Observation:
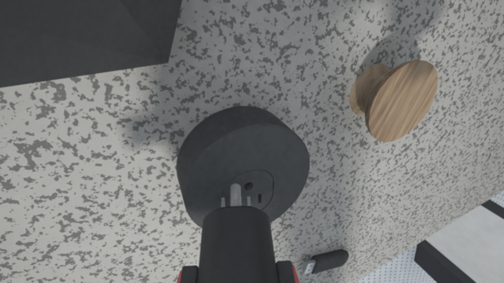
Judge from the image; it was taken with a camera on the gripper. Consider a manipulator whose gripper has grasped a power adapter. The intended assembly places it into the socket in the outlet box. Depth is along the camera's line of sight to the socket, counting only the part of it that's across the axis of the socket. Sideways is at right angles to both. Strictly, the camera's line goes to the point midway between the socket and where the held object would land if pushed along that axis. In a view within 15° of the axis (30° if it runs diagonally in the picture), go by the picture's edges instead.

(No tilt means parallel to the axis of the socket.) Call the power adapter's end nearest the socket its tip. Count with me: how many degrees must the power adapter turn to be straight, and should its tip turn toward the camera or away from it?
3 degrees, away from the camera.
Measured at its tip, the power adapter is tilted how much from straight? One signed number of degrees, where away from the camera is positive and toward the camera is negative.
-3°
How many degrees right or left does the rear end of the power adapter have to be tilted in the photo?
20° right.
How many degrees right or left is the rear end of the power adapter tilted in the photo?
20° left.
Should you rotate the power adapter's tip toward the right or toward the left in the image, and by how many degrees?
Toward the left, 20°
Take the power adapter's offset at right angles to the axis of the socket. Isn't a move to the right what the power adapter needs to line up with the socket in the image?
Yes
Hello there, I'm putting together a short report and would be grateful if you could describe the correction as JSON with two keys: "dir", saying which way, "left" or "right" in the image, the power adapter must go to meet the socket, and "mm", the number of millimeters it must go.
{"dir": "right", "mm": 5.7}
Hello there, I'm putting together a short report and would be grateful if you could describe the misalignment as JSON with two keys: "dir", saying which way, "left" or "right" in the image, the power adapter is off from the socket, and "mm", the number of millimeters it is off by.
{"dir": "left", "mm": 5.7}
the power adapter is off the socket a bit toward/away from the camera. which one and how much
toward, 10.7 mm
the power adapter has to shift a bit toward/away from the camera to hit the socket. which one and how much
away, 10.7 mm
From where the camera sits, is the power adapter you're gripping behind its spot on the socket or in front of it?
In front
